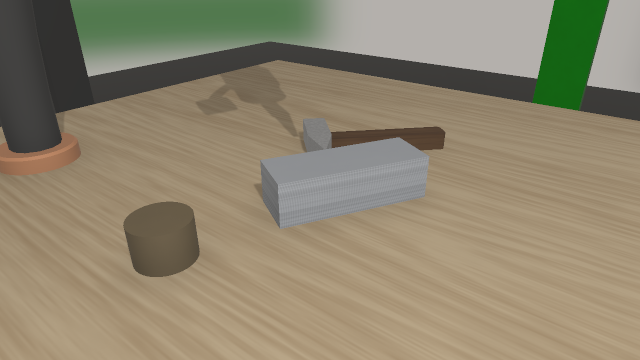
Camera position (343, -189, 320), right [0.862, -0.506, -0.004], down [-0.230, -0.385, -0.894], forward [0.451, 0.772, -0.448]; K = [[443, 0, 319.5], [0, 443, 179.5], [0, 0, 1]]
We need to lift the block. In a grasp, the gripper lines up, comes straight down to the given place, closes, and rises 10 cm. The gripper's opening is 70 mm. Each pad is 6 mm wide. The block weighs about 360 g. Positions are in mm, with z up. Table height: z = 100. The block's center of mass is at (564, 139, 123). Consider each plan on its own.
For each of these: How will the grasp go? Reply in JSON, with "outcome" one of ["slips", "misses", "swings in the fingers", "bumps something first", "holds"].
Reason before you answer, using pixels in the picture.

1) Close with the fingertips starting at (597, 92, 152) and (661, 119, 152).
Open fingertips: (404, 162) and (435, 139)
Their height above the table: 52 mm
Way in: clear.
Between the pads: nothing. They close 6 mm short of it.
Answer: {"outcome": "misses"}

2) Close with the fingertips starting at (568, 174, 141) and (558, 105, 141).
Open fingertips: (330, 149) and (361, 176)
Their height above the table: 41 mm
Way in: clear.
The fingers overlap it by 4 mm from their tips.
Width at the pads: 55 mm
Once gripped, the pads press on it head-on.
Weight: about 360 g
Center of mass: (344, 179), 0 mm horizontally from the middle of where it's gripped
The pads can hold that.
Answer: {"outcome": "holds"}
